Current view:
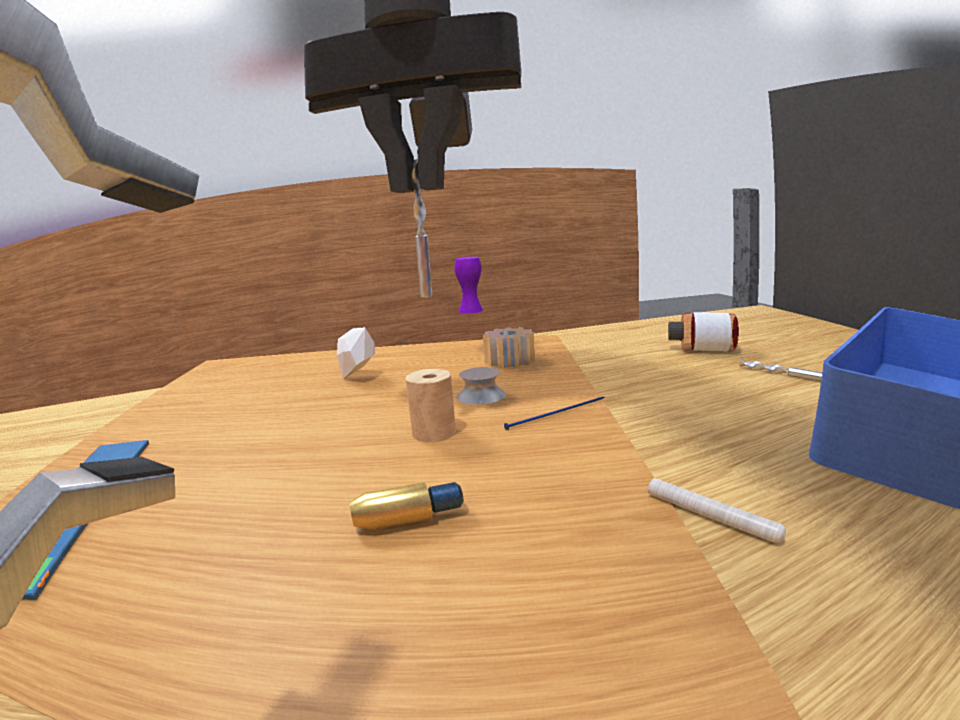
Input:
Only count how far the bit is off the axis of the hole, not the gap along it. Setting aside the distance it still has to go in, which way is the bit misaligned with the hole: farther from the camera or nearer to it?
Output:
Farther
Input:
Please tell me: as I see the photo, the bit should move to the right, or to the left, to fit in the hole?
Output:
To the left
